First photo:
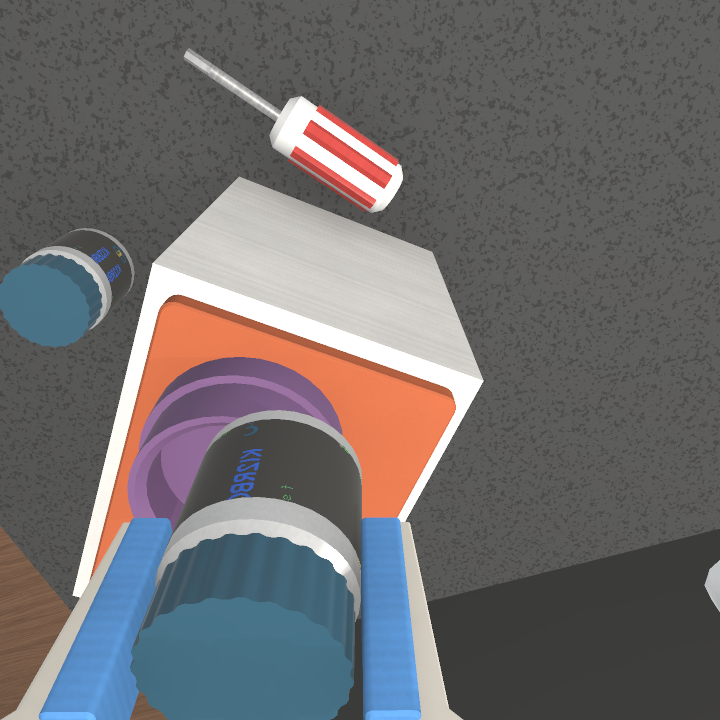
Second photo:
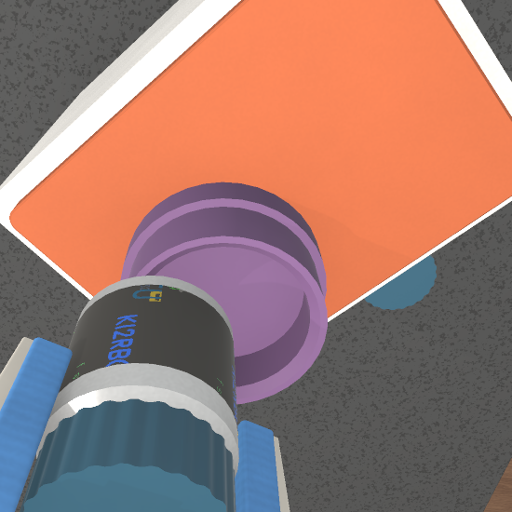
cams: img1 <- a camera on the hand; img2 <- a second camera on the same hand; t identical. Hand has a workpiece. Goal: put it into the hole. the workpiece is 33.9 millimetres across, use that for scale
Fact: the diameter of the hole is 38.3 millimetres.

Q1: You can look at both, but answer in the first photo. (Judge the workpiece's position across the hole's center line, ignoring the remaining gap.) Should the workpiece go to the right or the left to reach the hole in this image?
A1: The left
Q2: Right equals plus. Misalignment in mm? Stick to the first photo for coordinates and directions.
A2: 9.8 mm
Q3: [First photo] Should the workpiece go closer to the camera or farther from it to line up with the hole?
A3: Farther
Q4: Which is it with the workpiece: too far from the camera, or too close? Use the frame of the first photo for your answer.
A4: Too close to the camera, 11.5 mm.
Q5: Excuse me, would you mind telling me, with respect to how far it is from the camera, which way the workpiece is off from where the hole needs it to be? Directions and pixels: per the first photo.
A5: Too near the camera
